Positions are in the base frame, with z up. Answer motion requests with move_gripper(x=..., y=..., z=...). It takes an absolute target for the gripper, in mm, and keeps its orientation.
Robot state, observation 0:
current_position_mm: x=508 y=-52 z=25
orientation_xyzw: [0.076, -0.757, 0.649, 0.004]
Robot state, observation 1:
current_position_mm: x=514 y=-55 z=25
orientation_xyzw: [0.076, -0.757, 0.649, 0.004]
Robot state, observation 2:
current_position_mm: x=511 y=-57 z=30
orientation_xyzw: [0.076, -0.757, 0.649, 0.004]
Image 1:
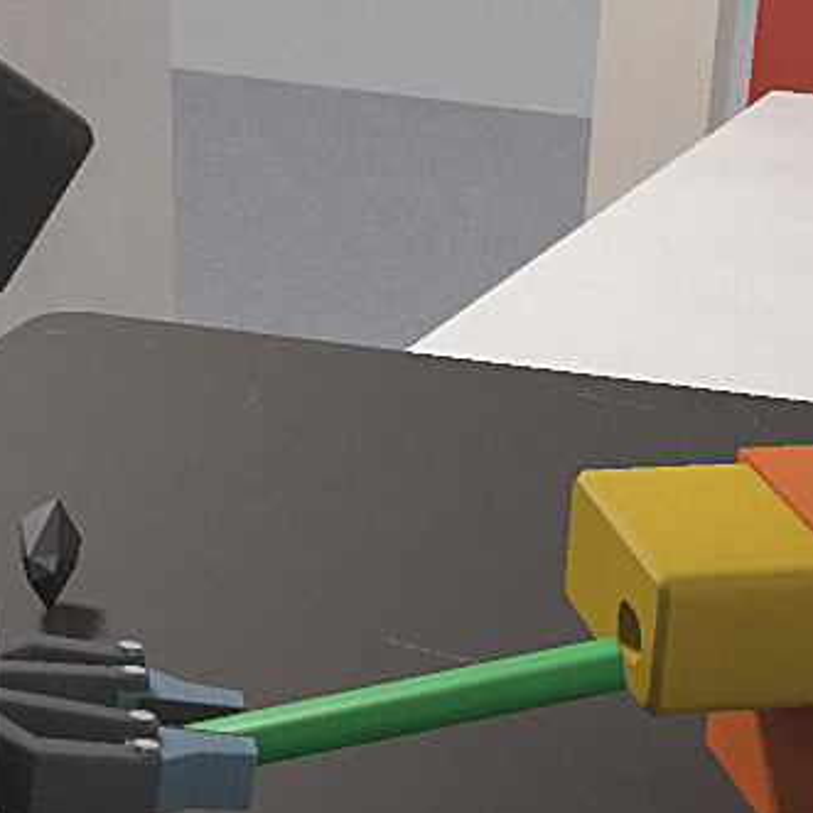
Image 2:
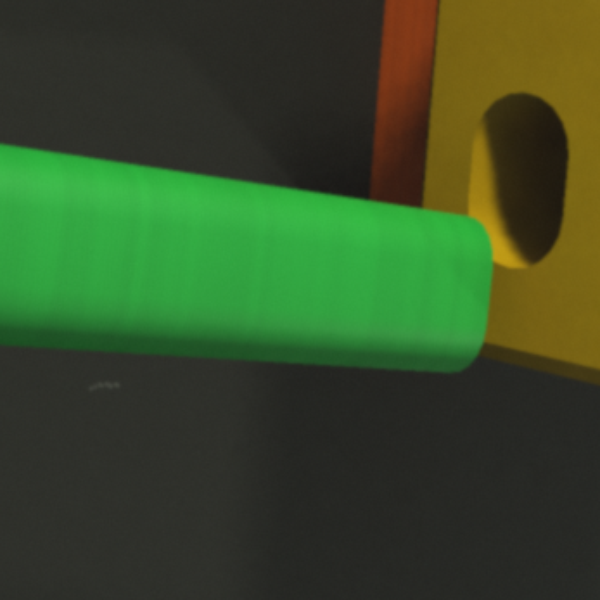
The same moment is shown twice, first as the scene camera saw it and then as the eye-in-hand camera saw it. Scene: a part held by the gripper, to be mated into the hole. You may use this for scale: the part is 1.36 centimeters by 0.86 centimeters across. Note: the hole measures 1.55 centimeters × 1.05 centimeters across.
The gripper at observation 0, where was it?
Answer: x=508 y=-52 z=25

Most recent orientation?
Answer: [0.076, -0.757, 0.649, 0.004]
